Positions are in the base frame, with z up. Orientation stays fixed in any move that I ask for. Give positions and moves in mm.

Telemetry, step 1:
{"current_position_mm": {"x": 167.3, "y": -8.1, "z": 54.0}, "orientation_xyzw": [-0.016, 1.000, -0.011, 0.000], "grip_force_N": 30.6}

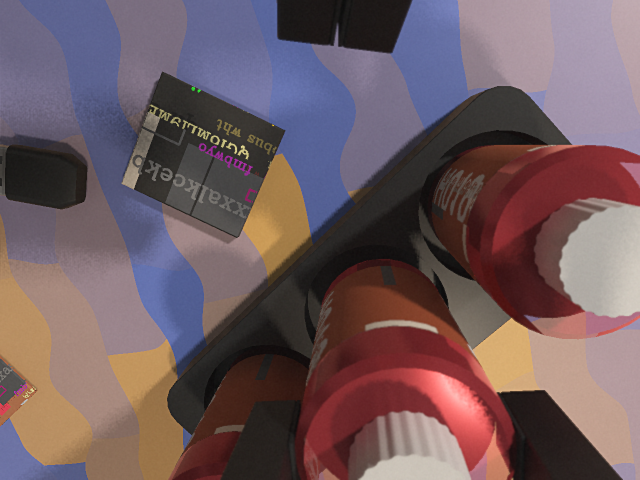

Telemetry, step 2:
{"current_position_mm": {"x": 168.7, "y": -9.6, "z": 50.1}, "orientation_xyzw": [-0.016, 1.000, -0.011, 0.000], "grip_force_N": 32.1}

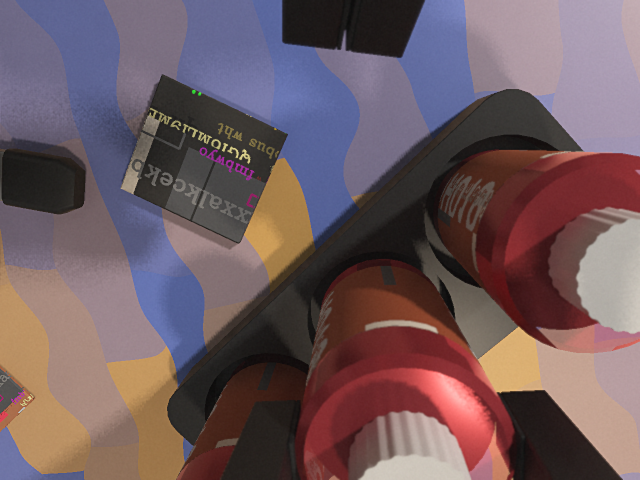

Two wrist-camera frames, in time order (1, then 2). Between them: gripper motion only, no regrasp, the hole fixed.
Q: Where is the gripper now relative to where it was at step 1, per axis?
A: {"x": 1.4, "y": -1.5, "z": -3.9}
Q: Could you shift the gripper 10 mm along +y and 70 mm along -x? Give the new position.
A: {"x": 98.7, "y": 0.4, "z": 50.1}
